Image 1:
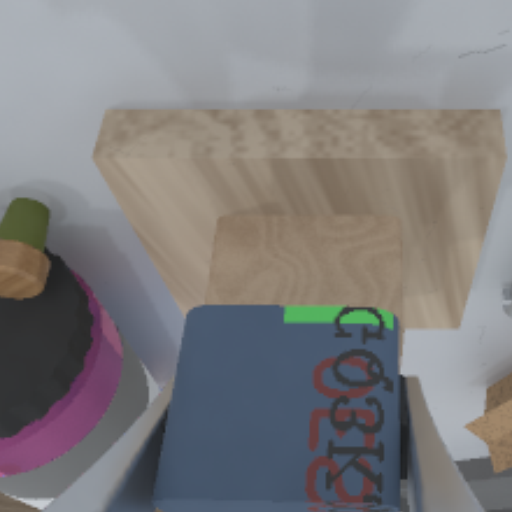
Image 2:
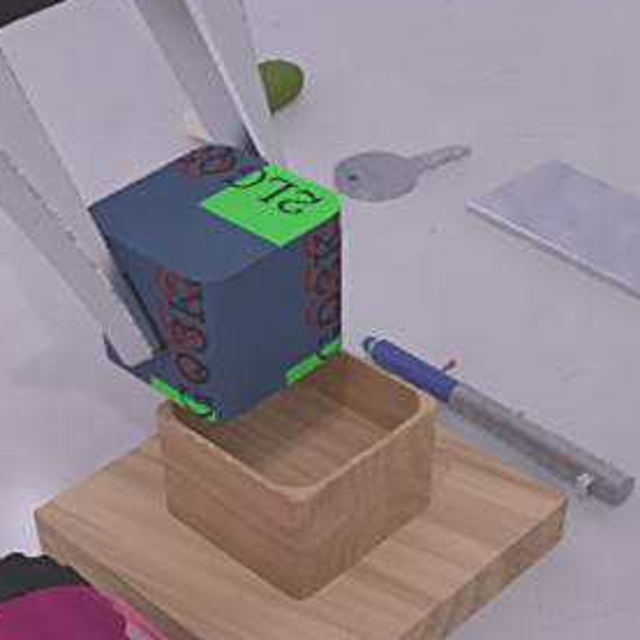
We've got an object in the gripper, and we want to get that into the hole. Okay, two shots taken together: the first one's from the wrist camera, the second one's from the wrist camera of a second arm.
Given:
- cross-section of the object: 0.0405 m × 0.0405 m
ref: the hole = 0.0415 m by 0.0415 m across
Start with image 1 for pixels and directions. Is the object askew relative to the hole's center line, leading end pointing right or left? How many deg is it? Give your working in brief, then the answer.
Leading end at [300, 348]
30 mm back along its center line: [287, 500]
If it were straight, that would be at [290, 500]
The difference has a component of 3.0 px left
At about 5.44 px/mm, that's 3.0 / 5.44 = 0.6 mm
Its rear end leans asin(0.6 / 30) = 1° that way, so its leading end points right
So: 1 deg right
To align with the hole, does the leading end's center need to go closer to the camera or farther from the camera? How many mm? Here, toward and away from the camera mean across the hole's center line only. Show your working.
Image 1: leading end at [300, 348], hole at [309, 364]
Image 2: leading end at [223, 345], hole at [295, 405]
Let g be the gap along the axis, d the offset away from image 1's camera, and s the offset to the right in image 1
s ≈ -2.4 mm
In image 1 it looks -3.2 mm out along the axis: 0.93 g + 0.36 d = -3.2
In image 2 it looks 13.4 mm out along the axis: 0.79 g - 0.48 d + 0.39 s = 13.4
Solving: g = 5.0 mm, d = -21.7 mm
So: 21.7 mm farther
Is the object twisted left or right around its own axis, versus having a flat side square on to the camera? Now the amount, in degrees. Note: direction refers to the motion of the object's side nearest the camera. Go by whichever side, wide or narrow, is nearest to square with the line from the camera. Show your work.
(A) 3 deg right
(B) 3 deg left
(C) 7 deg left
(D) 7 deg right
Across its leading end, its midline runs from [203, 347] to [397, 350]
Square to the camera, that would run from [201, 342] to [395, 355]
So it's rolled about 7° left
So: C
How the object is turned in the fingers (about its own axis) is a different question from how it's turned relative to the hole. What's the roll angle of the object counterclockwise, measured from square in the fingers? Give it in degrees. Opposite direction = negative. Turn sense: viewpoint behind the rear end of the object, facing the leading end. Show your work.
Across its leading end, its midline runs from [203, 347] to [397, 350]
Square in the fingers, that would run from [203, 347] to [397, 350]
So it's rolled about 0°
So: 0
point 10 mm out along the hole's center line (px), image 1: [307, 405]
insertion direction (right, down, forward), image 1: [0.00, -0.86, 0.51]
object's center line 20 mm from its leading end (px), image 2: [216, 266]
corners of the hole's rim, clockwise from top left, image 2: [157, 409], [293, 324], [434, 401], [297, 498]
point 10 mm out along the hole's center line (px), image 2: [294, 366]
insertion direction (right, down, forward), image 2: [0.05, 0.71, 0.70]
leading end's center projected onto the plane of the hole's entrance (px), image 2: [224, 363]
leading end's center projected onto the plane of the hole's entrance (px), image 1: [301, 327]
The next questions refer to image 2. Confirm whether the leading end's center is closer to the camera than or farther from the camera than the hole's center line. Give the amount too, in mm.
16.0 mm farther
